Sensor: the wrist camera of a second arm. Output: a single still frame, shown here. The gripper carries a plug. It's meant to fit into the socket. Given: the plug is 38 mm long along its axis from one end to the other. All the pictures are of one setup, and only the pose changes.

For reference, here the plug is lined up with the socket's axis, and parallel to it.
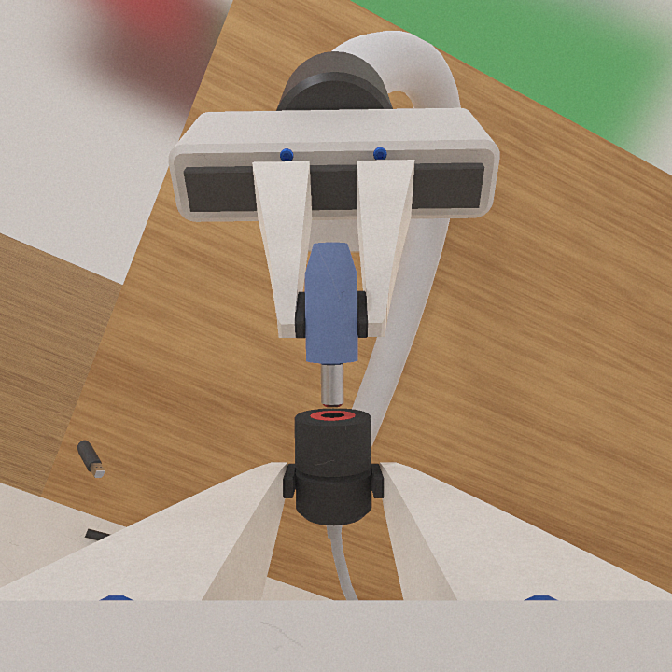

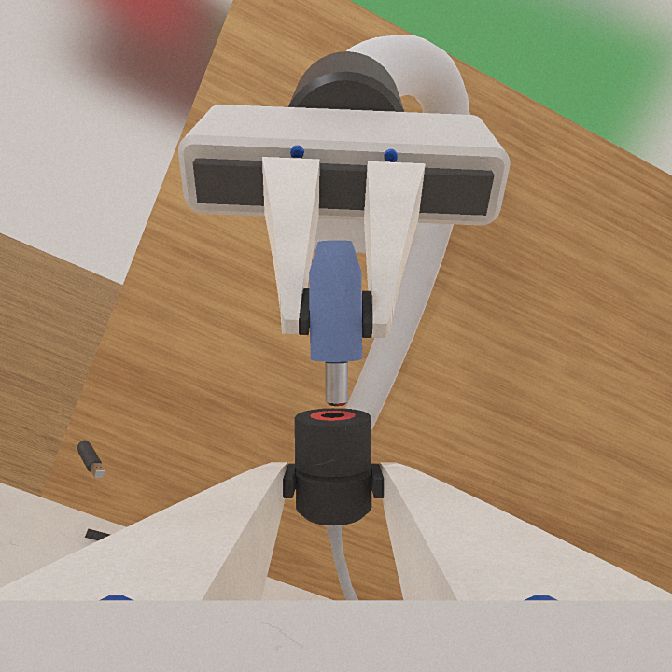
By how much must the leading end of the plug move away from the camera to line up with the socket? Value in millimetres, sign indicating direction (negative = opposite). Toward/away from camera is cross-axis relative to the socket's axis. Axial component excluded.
0.5
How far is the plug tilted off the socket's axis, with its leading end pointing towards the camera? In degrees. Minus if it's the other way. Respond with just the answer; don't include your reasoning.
0
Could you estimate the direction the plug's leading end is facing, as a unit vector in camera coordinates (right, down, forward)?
[0.01, 1.00, 0.07]
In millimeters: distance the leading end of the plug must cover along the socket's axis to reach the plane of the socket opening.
2.7 mm
